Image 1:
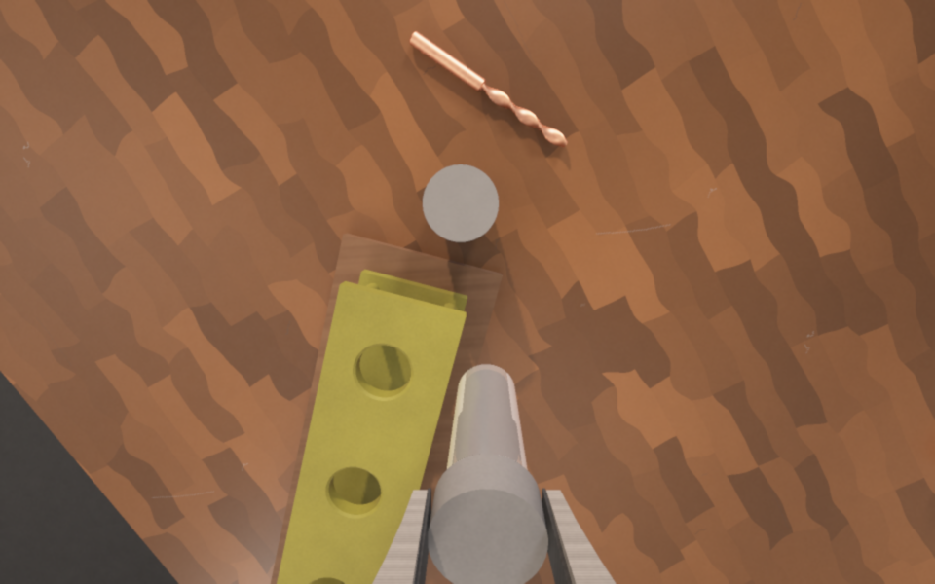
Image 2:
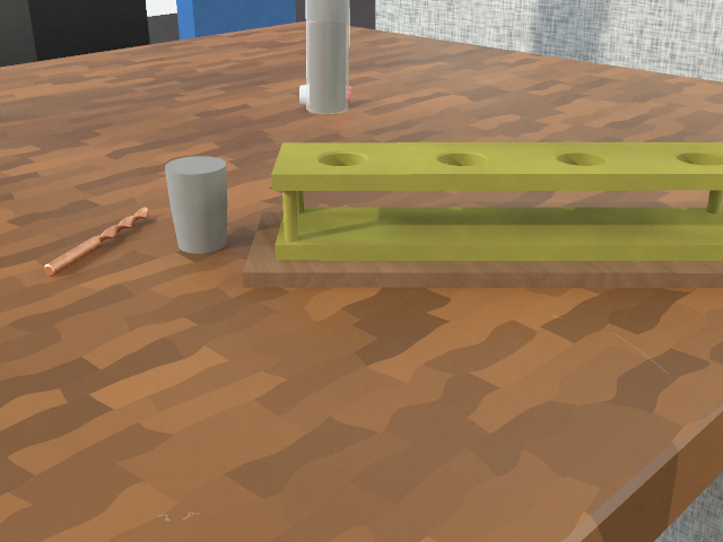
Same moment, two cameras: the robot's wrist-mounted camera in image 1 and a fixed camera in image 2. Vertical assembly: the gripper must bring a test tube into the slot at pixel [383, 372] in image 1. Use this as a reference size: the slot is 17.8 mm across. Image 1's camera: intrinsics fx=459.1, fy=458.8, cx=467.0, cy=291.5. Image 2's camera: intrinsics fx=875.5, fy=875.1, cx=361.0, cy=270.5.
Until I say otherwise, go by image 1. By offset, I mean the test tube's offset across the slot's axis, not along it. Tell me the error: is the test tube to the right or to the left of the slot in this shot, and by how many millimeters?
To the right, 32.2 millimeters
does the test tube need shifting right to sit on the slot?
no
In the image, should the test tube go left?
Yes
